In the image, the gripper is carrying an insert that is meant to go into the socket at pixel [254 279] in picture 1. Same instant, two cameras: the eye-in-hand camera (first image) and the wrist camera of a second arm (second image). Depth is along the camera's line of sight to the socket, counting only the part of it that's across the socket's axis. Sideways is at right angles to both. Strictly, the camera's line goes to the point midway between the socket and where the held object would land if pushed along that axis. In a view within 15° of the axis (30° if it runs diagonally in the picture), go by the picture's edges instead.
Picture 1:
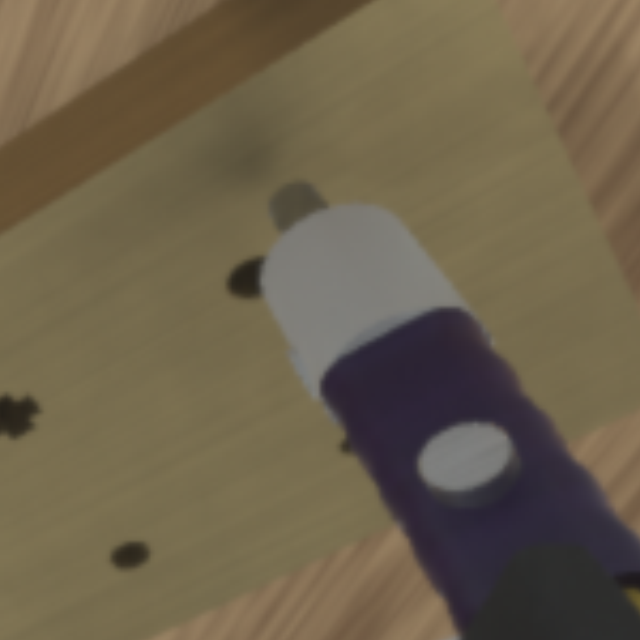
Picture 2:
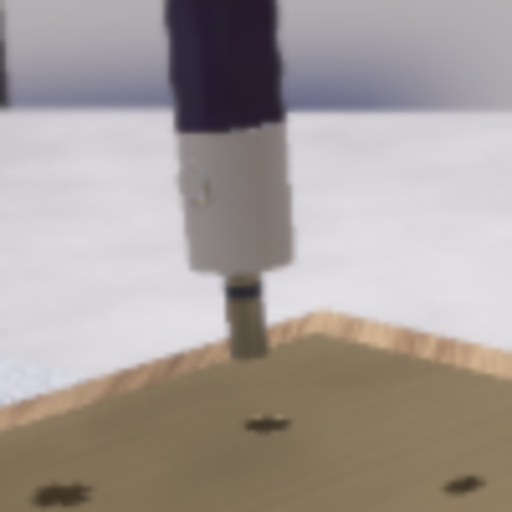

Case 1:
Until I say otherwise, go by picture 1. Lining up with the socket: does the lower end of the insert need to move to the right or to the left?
left
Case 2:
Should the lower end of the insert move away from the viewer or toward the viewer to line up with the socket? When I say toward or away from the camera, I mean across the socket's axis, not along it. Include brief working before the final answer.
Picture 1: leading end at [292, 202], socket at [254, 279]
Picture 2: leading end at [249, 354], socket at [266, 423]
Let g be the gap along the axis, d the offset away from picture 1's camera, and s the offset to the right in picture 1
s ≈ 5.2 mm
In picture 1 it looks -3.8 mm out along the axis: 0.65 g + 0.76 d - 0.02 s = -3.8
In picture 2 it looks 6.4 mm out along the axis: 0.95 g - 0.25 d + 0.21 s = 6.4
Solving: g = 3.5 mm, d = -7.9 mm
=> away
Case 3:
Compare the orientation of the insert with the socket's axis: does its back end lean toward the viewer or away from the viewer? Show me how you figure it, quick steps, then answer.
Leading end at [292, 202]
30 mm back along its center line: [460, 456]
If it were straight, that would be at [464, 466]
The difference has a component of 10.6 px toward the viewer
At about 11.17 px/mm, that's 10.6 / 11.17 = 0.9 mm
Its back end leans asin(0.9 / 30) = 2° that way, so its leading end points away from the viewer
=> toward
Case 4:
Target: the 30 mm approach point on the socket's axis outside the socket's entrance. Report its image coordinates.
[401, 537]
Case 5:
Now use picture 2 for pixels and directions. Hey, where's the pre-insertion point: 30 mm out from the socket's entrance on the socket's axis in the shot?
[246, 88]
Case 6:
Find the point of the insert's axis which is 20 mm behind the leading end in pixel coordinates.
[232, 144]
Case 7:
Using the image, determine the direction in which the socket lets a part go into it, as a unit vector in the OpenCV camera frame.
[0.07, 0.99, 0.15]
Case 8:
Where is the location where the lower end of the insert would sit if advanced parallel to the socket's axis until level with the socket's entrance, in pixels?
[251, 391]
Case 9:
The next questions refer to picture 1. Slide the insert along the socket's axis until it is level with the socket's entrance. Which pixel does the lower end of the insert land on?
[277, 178]
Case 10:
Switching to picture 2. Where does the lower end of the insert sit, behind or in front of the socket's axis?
behind
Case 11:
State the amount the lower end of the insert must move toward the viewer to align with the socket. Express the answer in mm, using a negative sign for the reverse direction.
+9.4
